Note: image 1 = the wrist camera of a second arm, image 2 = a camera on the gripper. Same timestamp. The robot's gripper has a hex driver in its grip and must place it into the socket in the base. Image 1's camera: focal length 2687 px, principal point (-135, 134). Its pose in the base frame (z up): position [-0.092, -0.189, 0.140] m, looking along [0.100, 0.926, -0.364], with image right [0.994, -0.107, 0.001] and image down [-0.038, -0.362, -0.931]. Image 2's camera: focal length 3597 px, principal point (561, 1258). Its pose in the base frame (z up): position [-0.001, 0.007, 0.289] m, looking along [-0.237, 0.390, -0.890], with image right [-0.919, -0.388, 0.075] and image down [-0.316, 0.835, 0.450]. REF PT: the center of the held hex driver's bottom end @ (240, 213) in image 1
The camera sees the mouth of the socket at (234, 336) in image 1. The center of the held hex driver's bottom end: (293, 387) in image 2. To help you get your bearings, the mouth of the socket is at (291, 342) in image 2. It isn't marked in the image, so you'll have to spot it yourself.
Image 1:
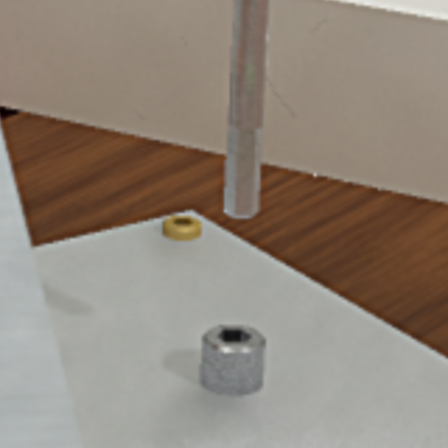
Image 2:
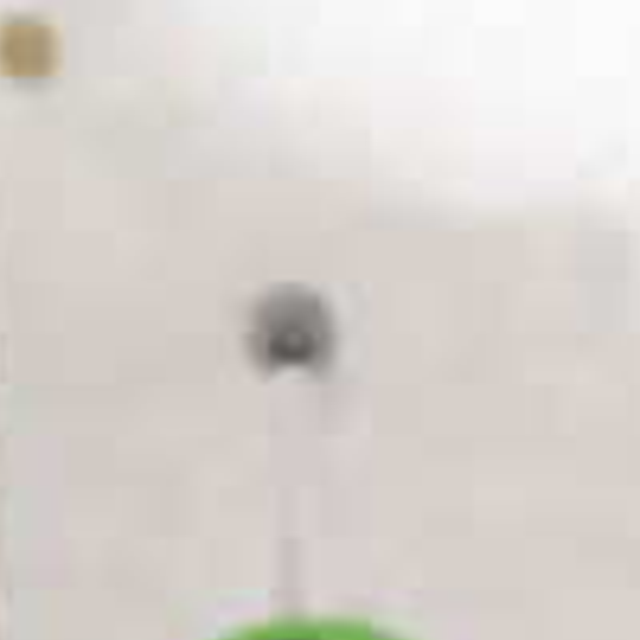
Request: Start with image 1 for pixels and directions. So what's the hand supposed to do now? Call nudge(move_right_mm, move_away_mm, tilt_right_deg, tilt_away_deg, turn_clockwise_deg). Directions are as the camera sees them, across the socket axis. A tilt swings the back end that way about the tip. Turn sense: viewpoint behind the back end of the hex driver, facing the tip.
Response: nudge(0.0, 0.0, 0, 0, 0)
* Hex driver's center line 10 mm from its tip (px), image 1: (245, 123)
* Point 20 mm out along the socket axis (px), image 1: (244, 161)
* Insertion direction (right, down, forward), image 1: [0.00, 0.93, 0.36]
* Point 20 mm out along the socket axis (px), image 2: (293, 406)
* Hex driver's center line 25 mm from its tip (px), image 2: (297, 476)
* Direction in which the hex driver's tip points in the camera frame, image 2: [-0.08, -0.45, 0.89]
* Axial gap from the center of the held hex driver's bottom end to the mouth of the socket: 14.1 mm
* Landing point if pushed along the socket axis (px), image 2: (291, 343)
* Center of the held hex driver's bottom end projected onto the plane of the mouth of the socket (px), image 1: (234, 335)
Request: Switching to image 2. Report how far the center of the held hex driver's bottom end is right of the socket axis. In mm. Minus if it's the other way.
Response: 0.0
